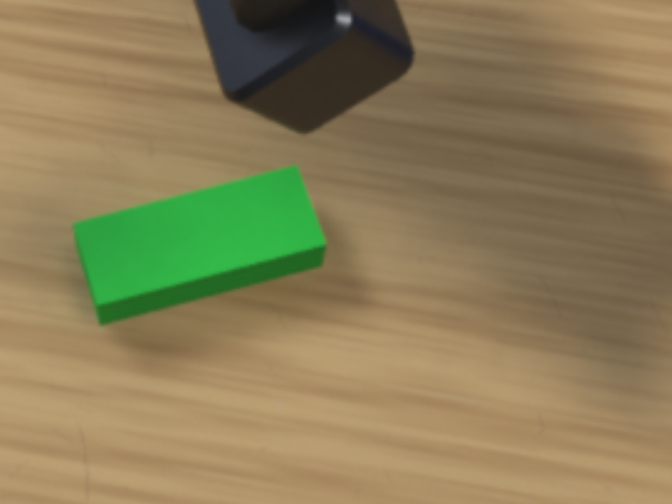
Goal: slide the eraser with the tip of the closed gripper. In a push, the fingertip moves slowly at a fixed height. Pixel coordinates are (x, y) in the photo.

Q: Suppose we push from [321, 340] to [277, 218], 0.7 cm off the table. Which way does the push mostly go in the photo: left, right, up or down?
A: up

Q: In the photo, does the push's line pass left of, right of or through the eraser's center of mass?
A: Right of it

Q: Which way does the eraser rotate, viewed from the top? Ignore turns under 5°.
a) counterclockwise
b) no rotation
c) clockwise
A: a
